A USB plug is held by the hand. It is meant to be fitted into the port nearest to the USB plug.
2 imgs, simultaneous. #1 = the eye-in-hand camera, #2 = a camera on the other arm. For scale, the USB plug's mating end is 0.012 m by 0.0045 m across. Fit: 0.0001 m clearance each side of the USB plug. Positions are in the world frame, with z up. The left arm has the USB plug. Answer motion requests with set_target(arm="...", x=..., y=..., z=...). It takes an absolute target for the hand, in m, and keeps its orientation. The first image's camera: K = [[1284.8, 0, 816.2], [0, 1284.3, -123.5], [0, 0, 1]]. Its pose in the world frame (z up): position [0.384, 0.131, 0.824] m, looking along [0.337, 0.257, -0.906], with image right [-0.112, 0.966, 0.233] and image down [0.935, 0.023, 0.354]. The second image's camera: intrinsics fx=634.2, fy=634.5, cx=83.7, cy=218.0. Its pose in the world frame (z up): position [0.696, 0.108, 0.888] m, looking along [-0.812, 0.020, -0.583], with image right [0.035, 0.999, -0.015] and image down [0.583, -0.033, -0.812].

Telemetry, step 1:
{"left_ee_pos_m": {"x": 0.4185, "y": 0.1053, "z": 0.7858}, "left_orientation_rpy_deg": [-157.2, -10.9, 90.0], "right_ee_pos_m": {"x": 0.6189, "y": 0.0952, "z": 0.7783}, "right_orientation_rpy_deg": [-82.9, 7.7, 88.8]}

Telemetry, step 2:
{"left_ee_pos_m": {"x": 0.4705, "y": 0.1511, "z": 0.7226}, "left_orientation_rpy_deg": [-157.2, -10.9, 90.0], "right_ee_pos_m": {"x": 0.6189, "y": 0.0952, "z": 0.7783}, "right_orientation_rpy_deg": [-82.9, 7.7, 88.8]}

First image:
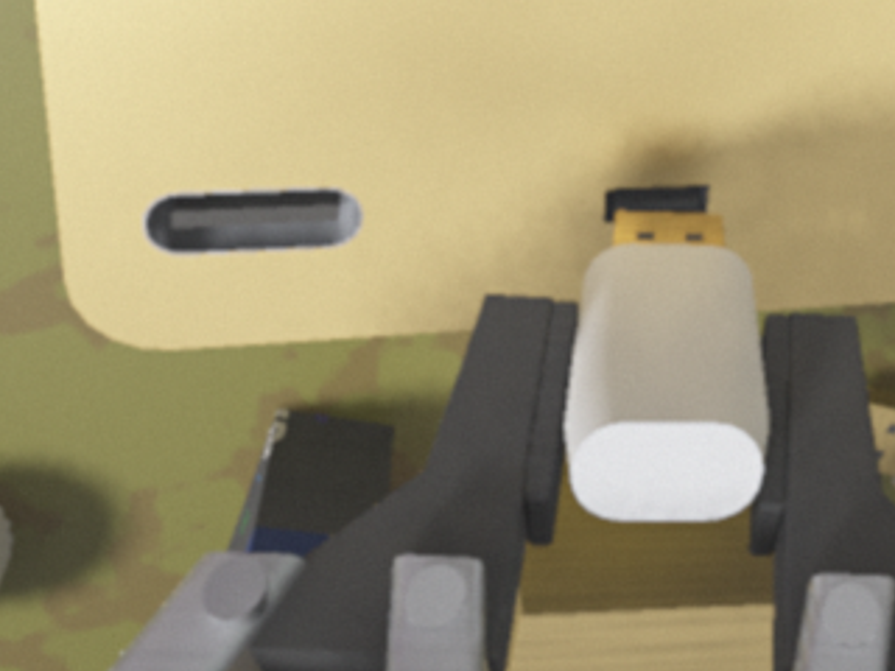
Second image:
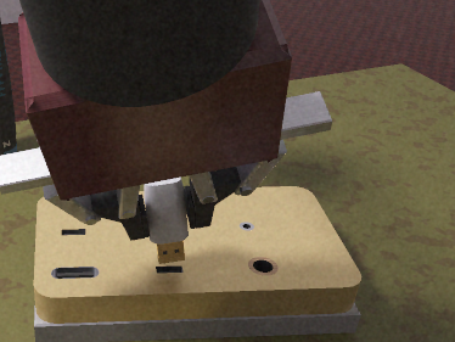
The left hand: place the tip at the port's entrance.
set_target(arm="left", x=0.4707, y=0.1504, z=0.7171)
